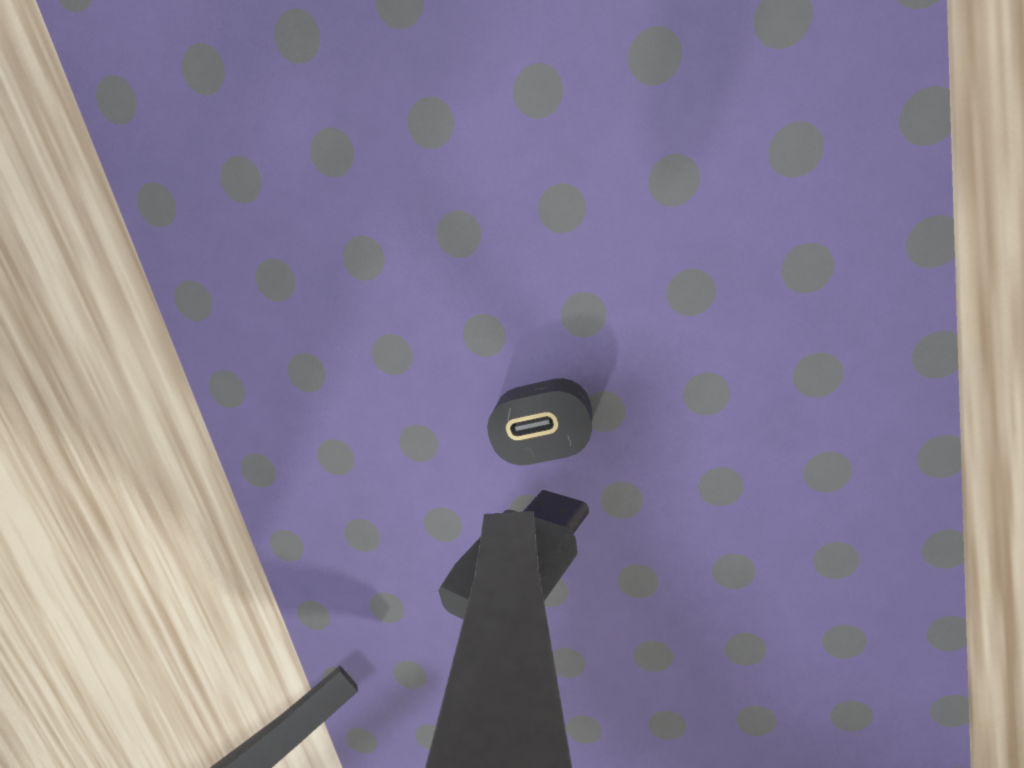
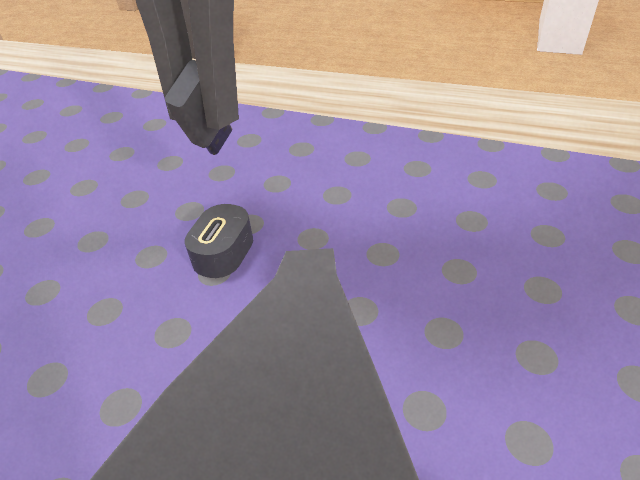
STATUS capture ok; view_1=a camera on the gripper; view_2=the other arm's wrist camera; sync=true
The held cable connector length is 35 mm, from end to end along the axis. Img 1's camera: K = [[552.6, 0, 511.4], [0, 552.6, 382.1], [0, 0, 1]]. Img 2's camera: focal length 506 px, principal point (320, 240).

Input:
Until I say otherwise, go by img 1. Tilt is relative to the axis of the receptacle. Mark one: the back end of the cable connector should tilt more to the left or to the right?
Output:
right

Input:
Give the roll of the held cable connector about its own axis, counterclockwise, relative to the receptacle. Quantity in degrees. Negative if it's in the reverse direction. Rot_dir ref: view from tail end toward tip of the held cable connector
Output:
-12

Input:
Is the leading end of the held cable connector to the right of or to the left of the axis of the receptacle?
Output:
Right

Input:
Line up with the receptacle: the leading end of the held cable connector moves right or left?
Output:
Left

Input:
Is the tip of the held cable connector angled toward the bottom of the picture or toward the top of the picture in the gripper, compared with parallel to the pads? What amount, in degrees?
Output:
Up, 14 deg

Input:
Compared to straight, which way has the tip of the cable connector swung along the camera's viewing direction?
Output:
Toward the camera

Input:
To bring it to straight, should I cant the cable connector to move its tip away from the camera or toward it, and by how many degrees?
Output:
Tip away from the camera, 18°

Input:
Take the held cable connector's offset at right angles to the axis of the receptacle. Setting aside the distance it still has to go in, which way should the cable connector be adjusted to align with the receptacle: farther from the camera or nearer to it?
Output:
Nearer

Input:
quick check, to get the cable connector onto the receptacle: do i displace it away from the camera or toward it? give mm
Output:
toward the camera, 1.3 mm
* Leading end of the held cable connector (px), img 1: (564, 501)
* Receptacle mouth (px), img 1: (531, 426)
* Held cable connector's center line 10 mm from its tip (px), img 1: (542, 528)
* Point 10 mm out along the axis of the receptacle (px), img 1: (527, 439)
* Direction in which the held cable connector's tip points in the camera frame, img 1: [0.55, -0.44, 0.71]
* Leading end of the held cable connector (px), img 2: (220, 140)
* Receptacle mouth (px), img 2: (212, 230)
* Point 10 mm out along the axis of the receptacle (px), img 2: (207, 211)
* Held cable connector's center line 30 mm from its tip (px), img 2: (192, 92)
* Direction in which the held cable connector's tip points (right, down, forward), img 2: [0.11, 0.31, 0.94]
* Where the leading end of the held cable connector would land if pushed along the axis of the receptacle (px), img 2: (238, 216)
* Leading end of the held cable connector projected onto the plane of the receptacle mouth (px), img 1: (572, 439)
